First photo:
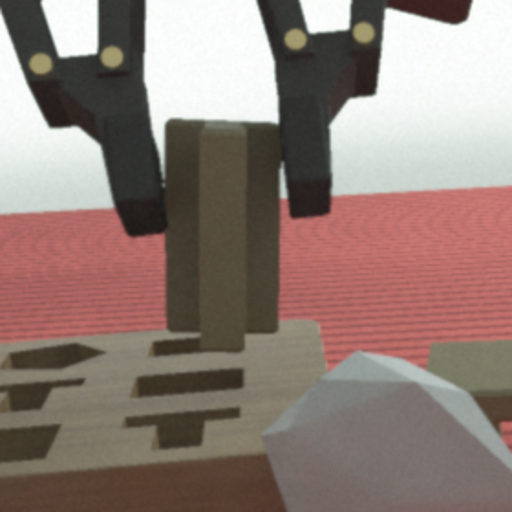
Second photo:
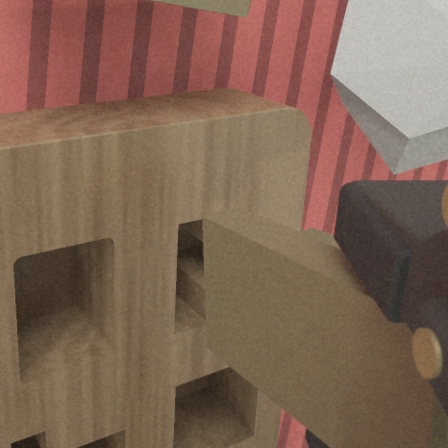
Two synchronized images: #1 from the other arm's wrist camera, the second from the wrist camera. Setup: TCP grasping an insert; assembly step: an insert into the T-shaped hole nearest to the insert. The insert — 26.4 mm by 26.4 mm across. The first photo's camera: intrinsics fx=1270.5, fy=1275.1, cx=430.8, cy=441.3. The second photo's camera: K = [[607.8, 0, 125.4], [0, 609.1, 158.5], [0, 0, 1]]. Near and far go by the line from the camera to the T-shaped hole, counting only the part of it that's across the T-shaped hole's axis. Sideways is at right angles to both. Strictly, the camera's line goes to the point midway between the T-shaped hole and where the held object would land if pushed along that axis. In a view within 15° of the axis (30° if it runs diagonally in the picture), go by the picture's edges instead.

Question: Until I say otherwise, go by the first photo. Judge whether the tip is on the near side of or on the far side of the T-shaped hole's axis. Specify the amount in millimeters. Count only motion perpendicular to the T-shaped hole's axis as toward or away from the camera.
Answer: Far side, 6 mm

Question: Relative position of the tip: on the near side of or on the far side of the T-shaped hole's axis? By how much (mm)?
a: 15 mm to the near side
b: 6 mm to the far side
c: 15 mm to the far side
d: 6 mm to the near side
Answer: b

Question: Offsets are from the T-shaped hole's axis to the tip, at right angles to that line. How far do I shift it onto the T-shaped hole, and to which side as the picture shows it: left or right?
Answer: 12 mm to the left

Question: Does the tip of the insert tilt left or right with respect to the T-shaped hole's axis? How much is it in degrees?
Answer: Left, 6.0 degrees

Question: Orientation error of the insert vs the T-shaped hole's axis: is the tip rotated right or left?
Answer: Left

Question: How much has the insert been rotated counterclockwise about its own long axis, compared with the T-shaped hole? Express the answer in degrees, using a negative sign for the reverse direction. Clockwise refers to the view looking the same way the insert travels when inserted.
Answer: +1.5
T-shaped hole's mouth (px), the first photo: [179, 429]
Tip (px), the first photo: [222, 339]
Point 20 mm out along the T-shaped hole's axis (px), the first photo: [169, 345]
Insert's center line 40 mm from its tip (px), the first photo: [222, 165]
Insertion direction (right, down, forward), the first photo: [0.05, 0.94, 0.32]
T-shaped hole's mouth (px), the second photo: [227, 267]
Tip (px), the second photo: [257, 264]
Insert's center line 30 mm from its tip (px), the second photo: [384, 331]
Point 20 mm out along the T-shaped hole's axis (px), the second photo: [285, 310]
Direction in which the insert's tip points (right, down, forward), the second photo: [-0.46, -0.19, 0.87]
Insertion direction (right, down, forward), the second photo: [-0.46, -0.29, 0.84]
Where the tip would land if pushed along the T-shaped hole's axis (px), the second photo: [203, 227]
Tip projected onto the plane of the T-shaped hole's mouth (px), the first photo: [231, 415]

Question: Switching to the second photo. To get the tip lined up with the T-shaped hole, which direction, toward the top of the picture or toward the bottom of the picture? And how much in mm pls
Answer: Down, 4 mm
